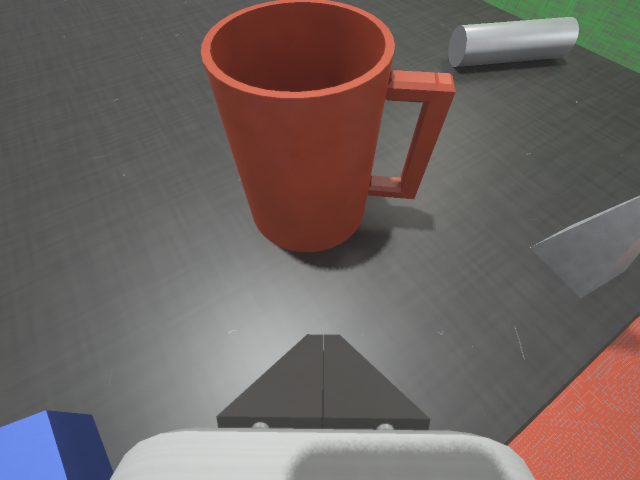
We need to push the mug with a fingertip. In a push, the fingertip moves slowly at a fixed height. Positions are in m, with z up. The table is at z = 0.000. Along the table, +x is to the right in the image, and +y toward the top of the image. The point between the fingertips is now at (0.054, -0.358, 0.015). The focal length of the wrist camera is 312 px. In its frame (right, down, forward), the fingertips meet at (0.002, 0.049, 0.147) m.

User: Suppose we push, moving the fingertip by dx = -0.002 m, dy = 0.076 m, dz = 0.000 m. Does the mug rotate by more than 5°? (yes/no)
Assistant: no
